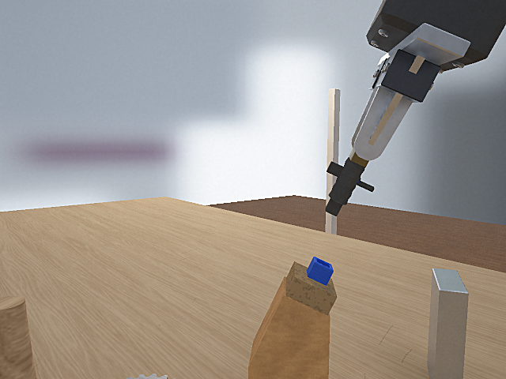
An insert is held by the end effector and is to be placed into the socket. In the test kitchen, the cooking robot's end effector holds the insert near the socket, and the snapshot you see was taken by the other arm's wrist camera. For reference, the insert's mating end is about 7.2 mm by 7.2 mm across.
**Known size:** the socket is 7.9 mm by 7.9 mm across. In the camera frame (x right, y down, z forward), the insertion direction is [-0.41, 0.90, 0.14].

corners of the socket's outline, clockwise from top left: (316, 258), (329, 264), (330, 268), (317, 262)
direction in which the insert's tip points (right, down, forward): [-0.39, 0.88, 0.26]
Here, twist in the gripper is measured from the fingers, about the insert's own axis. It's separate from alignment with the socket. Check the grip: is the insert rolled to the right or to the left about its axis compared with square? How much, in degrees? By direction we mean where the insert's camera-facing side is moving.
Can't tell exactly from this view: somewhere between 17° left and 19° right. A closer look or another angle would help.
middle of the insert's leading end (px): (330, 212)
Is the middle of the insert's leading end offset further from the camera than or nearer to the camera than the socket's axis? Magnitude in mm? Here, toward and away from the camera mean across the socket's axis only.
Can't tell exactly from this view: somewhere between 7.0 mm nearer and 4.0 mm further. I'd look again from closer, or from another side.
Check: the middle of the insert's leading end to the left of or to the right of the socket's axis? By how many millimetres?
8.8 mm left
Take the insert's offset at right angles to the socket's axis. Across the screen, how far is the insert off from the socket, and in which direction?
8.8 mm to the left
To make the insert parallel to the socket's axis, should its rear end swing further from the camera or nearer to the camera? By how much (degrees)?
7° further
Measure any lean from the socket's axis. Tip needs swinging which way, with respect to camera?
Toward the camera.
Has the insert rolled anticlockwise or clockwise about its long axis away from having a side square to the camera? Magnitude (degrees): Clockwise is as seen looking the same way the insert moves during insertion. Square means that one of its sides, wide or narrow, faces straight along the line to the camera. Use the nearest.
Unclear from this view: somewhere between 17° clockwise and 19° anticlockwise. I'd look again from closer, or from another side.
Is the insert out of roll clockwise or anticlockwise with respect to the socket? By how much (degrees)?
Unclear from this view: somewhere between 12° clockwise and 24° anticlockwise. A closer look or another angle would help.
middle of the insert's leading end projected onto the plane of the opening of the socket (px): (309, 255)
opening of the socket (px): (323, 263)
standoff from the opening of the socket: 27.5 mm
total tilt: 7°
